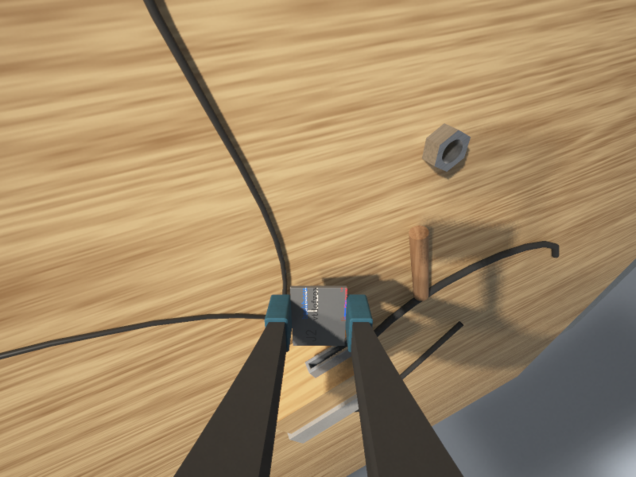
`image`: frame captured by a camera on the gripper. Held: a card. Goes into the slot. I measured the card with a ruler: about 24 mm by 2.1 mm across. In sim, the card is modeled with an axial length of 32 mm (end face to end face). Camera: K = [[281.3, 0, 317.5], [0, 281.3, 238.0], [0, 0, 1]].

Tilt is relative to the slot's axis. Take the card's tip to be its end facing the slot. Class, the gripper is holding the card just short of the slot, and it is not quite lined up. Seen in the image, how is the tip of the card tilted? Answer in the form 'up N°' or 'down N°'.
down 25°
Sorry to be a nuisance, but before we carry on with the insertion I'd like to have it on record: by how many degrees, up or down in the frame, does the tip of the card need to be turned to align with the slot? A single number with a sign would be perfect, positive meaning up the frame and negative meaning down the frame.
+25°
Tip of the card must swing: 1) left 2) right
2
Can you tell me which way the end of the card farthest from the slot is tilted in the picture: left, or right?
Right
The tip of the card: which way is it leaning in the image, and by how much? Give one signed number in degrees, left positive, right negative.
17°
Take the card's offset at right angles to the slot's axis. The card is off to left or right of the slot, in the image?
Left
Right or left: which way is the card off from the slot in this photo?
It's off to the left.
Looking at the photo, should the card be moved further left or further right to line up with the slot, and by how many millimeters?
Further right, 2.1 mm
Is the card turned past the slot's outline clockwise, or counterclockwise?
clockwise
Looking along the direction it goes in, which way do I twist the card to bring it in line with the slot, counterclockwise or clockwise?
Twist it 20° counterclockwise.
